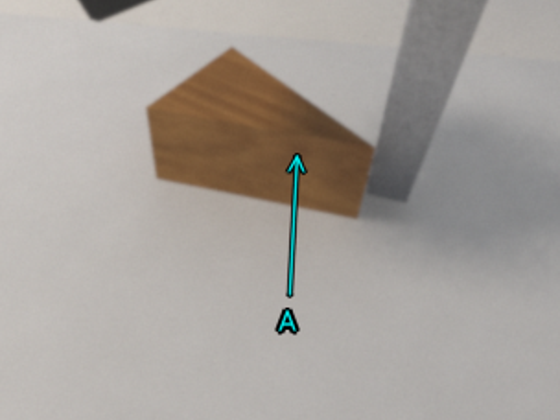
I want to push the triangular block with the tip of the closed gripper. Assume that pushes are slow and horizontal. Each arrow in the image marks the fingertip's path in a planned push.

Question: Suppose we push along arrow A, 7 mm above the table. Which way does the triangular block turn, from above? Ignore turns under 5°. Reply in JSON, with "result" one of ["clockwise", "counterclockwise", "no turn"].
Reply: {"result": "counterclockwise"}

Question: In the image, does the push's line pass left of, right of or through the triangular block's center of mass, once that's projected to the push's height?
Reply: Right of it

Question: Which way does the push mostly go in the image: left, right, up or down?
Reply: up

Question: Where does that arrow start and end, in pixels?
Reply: From (289, 295) to (297, 156)
